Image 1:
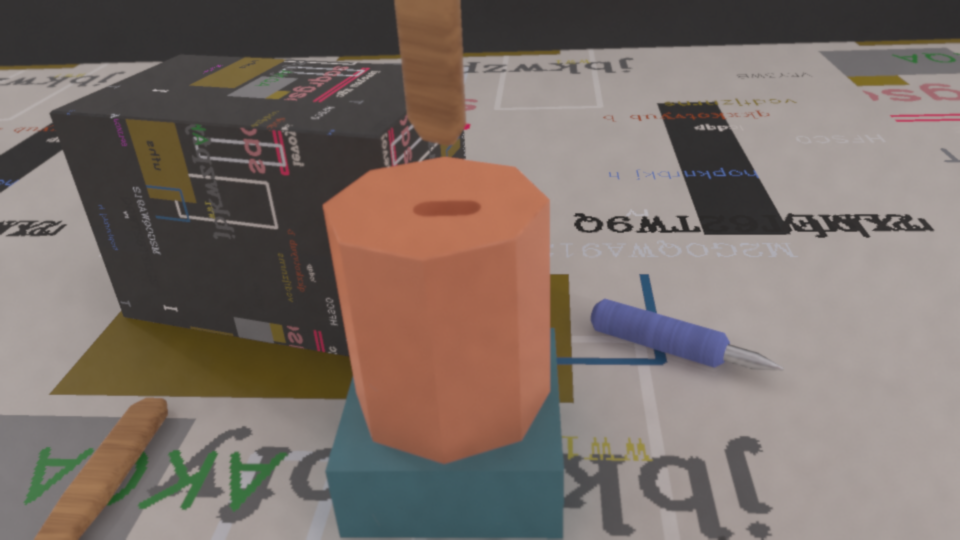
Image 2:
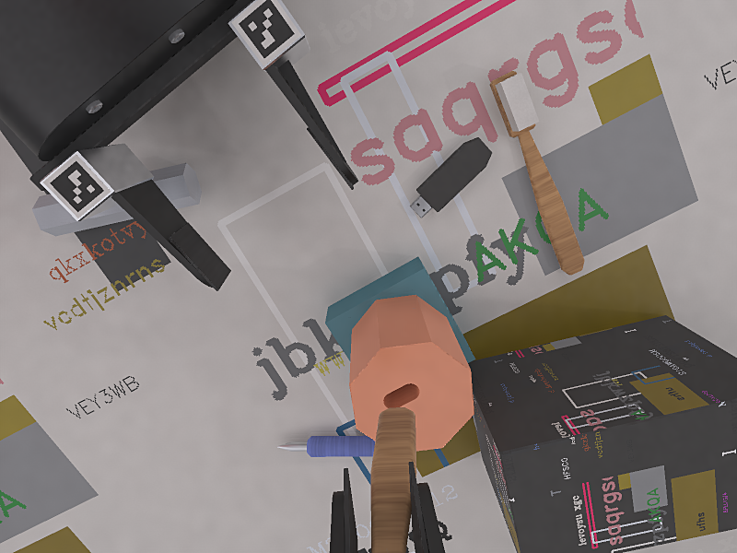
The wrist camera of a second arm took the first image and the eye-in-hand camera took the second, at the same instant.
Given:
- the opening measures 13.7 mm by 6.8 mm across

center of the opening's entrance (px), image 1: [446, 208]
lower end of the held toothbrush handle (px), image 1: [438, 139]
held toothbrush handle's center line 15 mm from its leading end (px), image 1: [431, 61]
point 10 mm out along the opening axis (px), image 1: [443, 161]
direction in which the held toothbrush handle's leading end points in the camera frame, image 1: [0.04, 0.76, 0.65]
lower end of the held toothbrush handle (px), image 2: [397, 411]
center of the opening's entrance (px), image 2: [401, 396]
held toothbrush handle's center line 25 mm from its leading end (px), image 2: [394, 451]
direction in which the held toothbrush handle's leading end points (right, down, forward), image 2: [0.09, -0.16, 0.98]
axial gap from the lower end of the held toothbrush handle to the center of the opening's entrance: 0.0167 m
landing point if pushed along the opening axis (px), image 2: [394, 385]
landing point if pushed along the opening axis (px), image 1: [445, 220]
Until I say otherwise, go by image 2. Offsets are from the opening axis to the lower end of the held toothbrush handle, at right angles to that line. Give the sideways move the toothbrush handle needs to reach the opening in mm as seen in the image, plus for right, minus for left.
+2.0 mm
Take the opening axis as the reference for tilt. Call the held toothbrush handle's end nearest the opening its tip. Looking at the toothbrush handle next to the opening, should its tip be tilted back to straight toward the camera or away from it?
Its tip should be tilted back toward the camera.
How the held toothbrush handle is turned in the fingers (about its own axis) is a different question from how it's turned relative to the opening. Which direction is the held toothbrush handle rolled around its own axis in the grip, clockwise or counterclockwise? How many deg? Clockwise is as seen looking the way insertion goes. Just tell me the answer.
1° clockwise
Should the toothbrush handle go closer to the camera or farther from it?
Farther
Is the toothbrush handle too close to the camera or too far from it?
Too close
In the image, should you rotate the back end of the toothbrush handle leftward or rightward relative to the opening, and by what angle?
Rightward, 5°
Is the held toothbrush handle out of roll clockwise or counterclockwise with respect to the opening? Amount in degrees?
25° clockwise
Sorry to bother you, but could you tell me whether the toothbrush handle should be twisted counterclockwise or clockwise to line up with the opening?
Counterclockwise
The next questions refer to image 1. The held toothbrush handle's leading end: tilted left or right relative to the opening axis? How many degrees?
0°
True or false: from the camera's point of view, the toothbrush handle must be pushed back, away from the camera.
True
